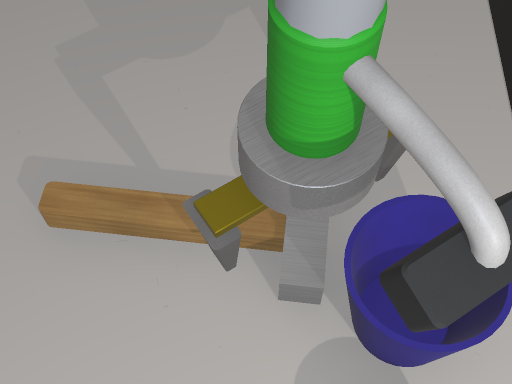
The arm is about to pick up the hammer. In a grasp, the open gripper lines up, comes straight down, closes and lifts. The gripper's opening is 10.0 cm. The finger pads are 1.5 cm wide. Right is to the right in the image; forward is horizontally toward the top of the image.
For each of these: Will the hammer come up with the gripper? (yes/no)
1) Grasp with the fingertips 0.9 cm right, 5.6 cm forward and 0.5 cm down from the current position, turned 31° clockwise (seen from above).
no
